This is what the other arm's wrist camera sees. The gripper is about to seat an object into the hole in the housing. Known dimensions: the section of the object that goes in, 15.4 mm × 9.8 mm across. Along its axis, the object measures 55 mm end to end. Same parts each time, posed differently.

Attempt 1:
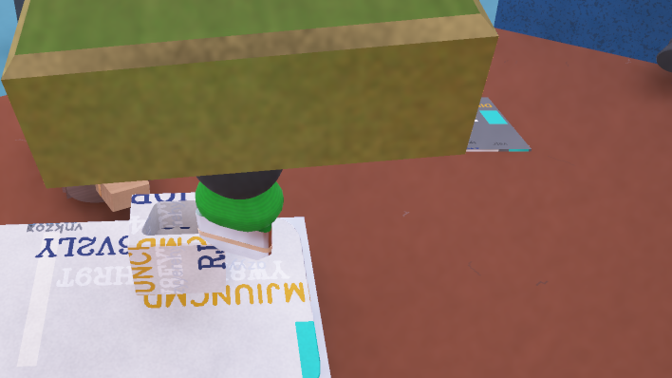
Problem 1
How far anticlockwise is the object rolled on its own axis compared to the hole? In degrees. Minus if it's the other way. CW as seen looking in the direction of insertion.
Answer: -24
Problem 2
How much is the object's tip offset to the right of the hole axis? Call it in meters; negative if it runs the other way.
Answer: 0.0145
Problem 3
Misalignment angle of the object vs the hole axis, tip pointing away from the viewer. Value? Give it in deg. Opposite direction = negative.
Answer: 2
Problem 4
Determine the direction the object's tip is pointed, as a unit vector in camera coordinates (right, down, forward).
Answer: [0.08, 0.67, 0.74]

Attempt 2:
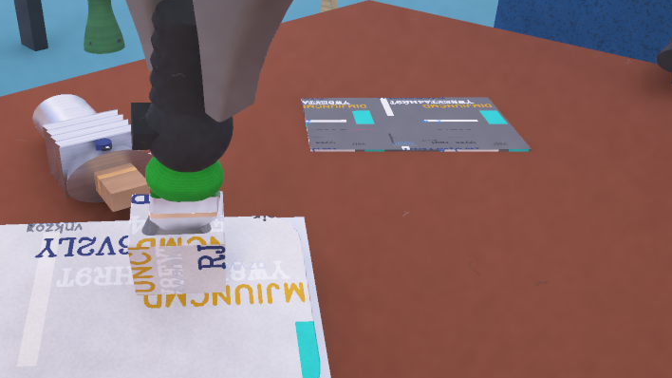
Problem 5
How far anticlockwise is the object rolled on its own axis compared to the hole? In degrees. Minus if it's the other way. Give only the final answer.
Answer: 6
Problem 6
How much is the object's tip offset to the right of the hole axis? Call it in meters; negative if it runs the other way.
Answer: 0.0008
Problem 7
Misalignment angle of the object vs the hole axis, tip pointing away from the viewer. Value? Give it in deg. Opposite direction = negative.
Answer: 0
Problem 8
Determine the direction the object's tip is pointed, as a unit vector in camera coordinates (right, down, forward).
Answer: [-0.10, 0.71, 0.70]

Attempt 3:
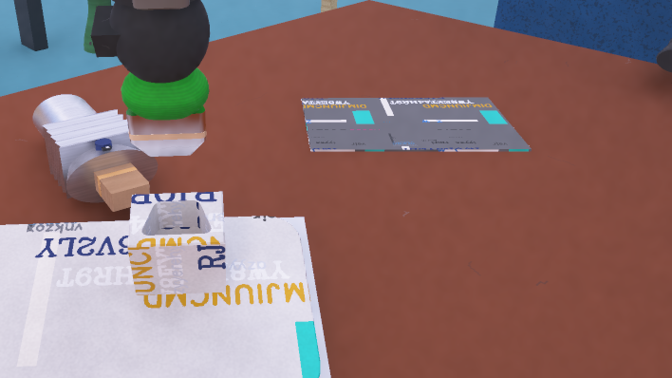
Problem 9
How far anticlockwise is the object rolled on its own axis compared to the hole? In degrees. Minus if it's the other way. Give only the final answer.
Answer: 0
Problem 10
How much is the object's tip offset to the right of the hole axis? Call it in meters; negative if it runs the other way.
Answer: 0.0000
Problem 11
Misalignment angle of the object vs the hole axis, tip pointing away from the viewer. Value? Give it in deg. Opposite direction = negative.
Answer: 0
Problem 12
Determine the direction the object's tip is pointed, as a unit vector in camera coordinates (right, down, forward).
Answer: [0.01, 0.70, 0.71]

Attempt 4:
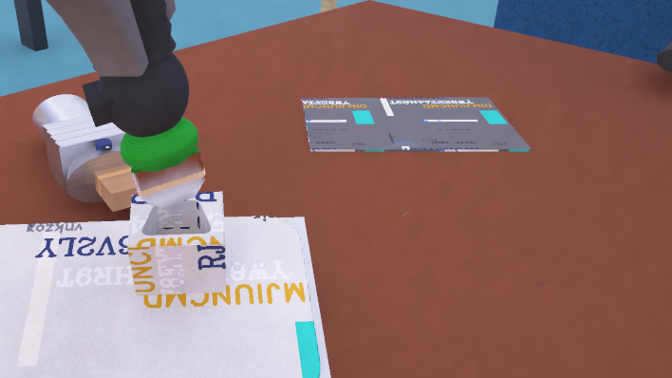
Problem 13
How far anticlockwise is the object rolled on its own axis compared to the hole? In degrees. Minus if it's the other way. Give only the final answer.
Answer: 16
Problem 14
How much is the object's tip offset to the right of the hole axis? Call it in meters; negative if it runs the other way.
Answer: -0.0001
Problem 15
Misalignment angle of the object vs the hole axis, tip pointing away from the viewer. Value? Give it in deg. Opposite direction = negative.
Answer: -8
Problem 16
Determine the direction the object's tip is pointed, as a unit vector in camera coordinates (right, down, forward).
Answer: [0.17, 0.77, 0.62]

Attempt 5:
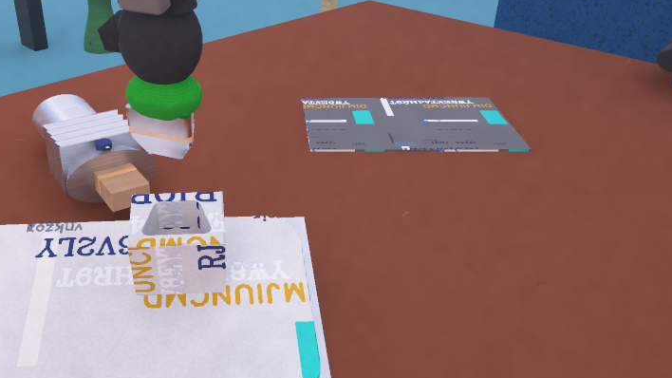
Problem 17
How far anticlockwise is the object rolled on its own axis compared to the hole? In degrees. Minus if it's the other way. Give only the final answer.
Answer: -22
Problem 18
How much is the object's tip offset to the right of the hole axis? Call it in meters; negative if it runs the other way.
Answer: -0.0004
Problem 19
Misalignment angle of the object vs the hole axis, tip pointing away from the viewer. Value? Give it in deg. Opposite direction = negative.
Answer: -6
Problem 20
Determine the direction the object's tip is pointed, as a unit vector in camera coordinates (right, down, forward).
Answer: [0.01, 0.77, 0.63]

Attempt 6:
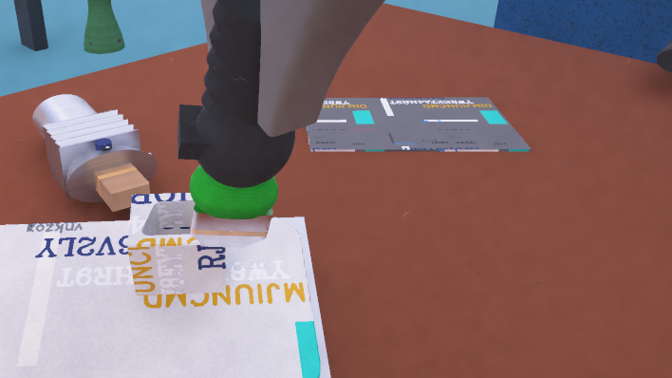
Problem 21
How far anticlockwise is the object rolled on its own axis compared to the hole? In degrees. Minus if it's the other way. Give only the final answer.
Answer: 1
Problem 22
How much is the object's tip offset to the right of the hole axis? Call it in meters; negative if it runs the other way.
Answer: 0.0103
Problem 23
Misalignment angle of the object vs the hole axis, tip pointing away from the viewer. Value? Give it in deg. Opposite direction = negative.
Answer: 2
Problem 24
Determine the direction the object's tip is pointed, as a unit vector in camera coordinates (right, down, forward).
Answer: [-0.12, 0.68, 0.72]

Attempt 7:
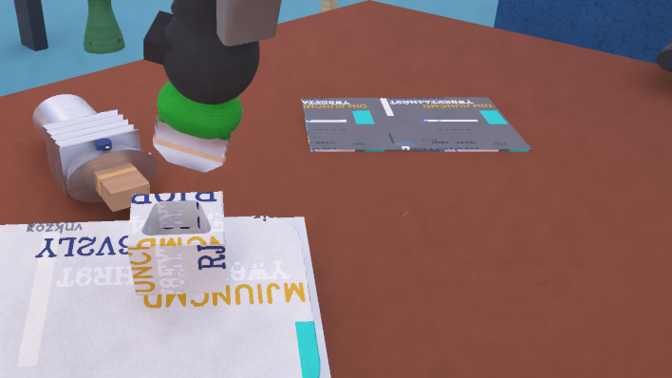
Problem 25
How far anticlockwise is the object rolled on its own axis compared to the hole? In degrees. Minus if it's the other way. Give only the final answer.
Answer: -15
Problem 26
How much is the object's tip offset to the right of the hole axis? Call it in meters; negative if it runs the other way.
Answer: 0.0039
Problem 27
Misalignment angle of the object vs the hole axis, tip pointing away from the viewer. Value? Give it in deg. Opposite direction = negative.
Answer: 4
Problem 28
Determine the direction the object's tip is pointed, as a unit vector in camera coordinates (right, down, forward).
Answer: [-0.17, 0.65, 0.74]

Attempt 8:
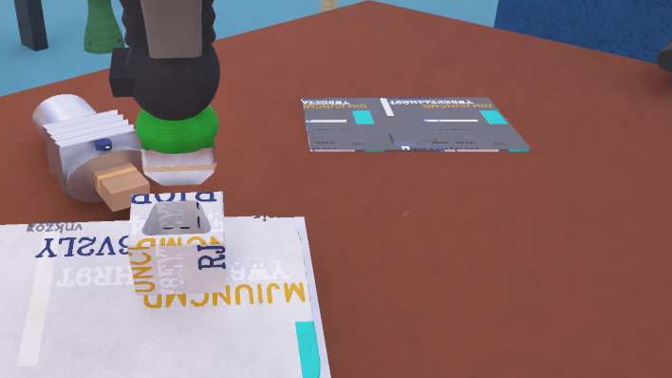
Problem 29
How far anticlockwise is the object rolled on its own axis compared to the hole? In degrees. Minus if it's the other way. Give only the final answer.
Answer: 0
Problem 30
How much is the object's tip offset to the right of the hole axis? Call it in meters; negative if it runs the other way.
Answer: 0.0018
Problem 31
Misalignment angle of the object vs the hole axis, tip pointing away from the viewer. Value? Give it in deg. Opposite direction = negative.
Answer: 1
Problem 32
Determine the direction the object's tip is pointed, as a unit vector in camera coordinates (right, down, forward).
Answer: [0.01, 0.69, 0.72]
